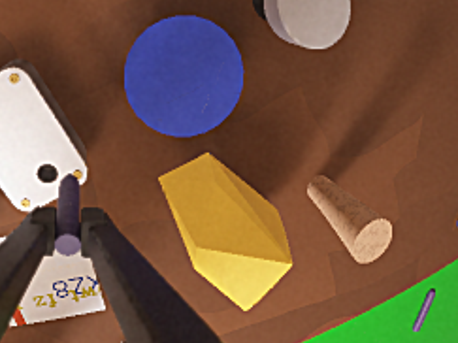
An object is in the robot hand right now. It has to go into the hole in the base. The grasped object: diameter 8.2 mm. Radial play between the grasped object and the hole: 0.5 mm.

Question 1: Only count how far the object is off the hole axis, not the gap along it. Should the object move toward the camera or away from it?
away

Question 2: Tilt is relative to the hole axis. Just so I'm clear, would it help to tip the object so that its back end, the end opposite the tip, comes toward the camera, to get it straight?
Yes

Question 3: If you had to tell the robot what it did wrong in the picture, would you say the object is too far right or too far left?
I'd say it's too far right.

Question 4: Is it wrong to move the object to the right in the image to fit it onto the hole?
Yes

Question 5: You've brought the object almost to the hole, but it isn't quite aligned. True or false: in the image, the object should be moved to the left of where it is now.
True
